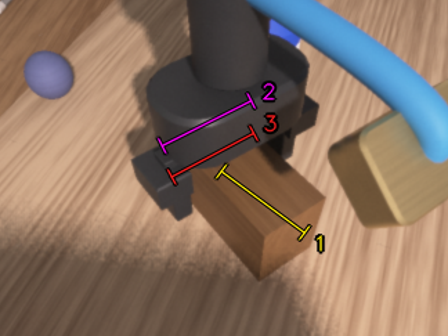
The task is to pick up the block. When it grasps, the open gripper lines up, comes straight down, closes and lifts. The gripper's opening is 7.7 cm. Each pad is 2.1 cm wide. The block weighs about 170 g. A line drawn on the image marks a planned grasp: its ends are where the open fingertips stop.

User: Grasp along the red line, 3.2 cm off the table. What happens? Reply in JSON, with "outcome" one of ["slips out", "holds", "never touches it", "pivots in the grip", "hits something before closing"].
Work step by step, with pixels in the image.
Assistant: Open fingertips: [171, 176] and [253, 133]
Way in: clear.
The fingers overlap it by 2.8 cm from their tips.
Width at the pads: 4.9 cm
Once gripped, the pads press on it head-on.
Weight: about 170 g
Center of mass: [246, 196], 4.5 cm horizontally from the middle of where it's gripped
The pads can hold that.
Answer: {"outcome": "holds"}
